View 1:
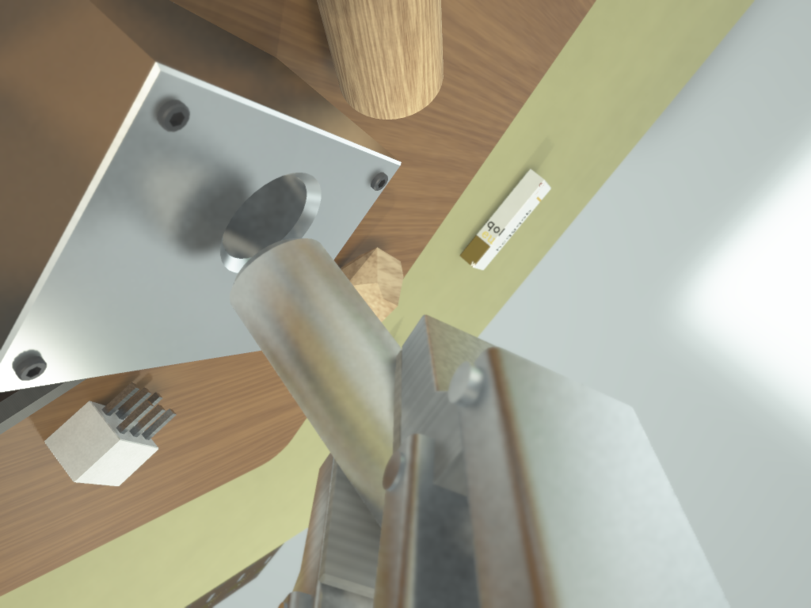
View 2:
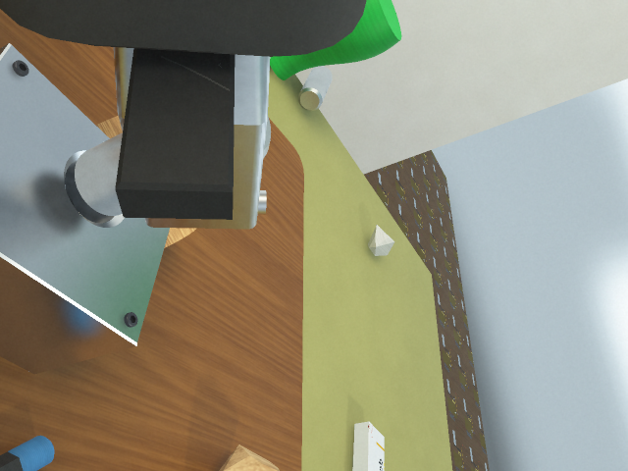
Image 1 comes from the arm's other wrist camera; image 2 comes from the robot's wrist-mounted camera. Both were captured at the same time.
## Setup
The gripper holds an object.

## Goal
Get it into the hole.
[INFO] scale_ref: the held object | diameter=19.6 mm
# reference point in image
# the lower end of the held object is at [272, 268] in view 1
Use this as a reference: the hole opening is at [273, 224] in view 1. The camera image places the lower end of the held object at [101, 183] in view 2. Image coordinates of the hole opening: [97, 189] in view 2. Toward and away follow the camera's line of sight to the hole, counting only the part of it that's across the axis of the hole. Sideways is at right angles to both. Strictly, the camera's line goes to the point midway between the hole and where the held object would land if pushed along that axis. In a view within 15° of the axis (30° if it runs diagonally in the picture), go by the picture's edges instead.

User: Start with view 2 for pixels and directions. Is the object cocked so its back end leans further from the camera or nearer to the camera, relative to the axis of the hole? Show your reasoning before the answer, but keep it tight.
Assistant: Leading end at [101, 183]
10 mm back along its center line: [124, 173]
If it were straight, that would be at [128, 172]
The difference has a component of 3.4 px nearer to the camera
At about 2.37 px/mm, that's 3.4 / 2.37 = 1.4 mm
Its back end leans asin(1.4 / 10) = 8° that way, so its leading end points further from the camera
Answer: nearer
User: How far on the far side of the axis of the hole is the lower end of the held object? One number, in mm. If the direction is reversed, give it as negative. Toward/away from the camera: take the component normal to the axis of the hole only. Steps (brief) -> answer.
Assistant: View 2: leading end at [101, 183], hole at [97, 189]
View 1: leading end at [272, 268], hole at [273, 224]
Let g be the gap along the axis, d the offset away from view 2's camera, and s the offset downward in view 2
s ≈ -0.9 mm
In view 2 it looks 1.6 mm out along the axis: 0.75 g + 0.66 d = 1.6
In view 1 it looks 5.8 mm across the axis (down is positive): -0.99 d + 0.17 s = 5.8
Solving: g = 7.4 mm, d = -6.0 mm
Answer: -6.0
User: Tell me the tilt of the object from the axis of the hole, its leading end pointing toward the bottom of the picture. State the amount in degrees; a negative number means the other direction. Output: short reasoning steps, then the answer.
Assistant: Leading end at [101, 183]
10 mm back along its center line: [124, 173]
If it were straight, that would be at [128, 172]
The difference has a component of 0.1 px toward the bottom of the picture
At about 3.79 px/mm, that's 0.1 / 3.79 = 0.0 mm
Its back end leans asin(0.0 / 10) = 0° that way
Answer: 0
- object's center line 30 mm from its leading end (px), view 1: [366, 398]
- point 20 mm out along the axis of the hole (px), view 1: [343, 292]
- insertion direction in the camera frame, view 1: [-0.70, -0.65, 0.30]
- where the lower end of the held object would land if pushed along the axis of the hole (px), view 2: [82, 192]
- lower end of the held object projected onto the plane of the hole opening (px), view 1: [247, 243]
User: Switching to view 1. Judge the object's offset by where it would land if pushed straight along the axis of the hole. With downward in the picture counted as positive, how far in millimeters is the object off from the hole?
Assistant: +5.9 mm
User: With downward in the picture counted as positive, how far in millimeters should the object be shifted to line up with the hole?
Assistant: -5.9 mm
